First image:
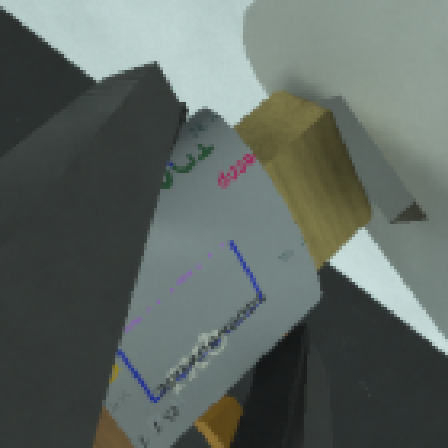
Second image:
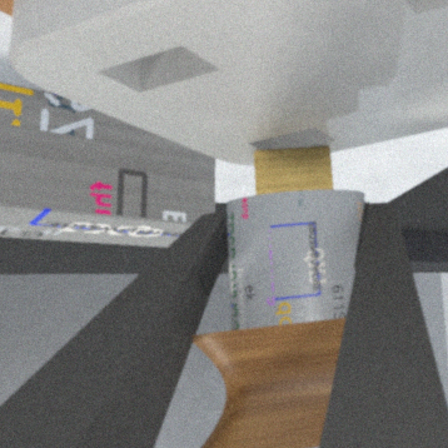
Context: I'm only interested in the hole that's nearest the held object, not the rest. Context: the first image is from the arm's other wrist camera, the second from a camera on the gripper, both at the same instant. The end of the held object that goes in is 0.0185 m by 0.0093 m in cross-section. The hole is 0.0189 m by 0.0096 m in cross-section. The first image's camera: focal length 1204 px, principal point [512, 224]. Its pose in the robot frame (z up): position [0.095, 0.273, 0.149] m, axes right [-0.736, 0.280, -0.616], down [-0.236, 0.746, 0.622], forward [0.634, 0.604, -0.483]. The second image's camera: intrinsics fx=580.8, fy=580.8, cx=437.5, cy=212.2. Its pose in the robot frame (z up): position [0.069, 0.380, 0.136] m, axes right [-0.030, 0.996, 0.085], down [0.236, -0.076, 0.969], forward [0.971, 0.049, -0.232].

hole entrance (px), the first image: [366, 162]
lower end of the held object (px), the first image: [329, 152]
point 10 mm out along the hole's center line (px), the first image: [310, 211]
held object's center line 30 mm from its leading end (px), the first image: [150, 312]
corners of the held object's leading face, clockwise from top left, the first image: [283, 89], [330, 110], [373, 212], [327, 190]
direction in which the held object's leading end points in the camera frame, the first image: [0.62, -0.64, 0.45]
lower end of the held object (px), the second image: [293, 153]
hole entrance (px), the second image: [292, 141]
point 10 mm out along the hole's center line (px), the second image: [293, 180]
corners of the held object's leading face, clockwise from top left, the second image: [255, 149], [328, 145], [329, 156], [260, 161]
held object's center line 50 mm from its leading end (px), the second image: [307, 353]
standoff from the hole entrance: 1 mm
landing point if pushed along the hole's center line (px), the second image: [293, 149]
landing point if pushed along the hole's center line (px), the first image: [334, 148]
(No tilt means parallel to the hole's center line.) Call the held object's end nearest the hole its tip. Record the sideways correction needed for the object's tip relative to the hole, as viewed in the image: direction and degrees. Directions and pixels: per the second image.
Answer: Right, 2.1°
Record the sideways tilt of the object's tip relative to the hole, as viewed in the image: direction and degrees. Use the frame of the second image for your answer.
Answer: Left, 2.1°
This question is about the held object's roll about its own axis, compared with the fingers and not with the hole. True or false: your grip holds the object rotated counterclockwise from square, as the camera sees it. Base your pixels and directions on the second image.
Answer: False
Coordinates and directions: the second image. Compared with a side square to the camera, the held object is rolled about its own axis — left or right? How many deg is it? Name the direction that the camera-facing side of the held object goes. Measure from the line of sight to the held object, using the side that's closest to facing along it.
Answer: left, 3.3 deg
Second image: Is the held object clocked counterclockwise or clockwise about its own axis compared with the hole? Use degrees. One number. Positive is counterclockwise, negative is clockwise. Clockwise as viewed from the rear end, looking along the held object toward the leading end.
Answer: -28.7
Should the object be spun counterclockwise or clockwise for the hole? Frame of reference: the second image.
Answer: Counterclockwise
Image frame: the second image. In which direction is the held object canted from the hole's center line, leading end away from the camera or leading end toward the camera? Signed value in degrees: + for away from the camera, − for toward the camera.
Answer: -0.7
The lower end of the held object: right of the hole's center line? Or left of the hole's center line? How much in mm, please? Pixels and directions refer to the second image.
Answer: 0 mm
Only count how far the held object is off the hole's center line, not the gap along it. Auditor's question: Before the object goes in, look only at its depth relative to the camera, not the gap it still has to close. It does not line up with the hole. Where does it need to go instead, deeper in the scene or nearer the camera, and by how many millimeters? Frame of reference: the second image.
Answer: Nearer the camera, 6 mm
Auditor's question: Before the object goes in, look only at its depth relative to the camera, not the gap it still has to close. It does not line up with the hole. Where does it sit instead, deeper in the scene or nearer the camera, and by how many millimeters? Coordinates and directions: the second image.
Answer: Deeper in the scene, 6 mm
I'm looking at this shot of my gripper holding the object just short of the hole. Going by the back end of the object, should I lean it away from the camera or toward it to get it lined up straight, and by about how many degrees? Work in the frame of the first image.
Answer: Toward the camera, 2.0°
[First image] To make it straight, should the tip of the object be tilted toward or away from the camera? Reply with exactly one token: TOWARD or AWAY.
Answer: AWAY
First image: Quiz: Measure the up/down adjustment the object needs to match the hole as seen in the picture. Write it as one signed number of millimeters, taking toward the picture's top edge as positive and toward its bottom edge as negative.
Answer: -4 mm
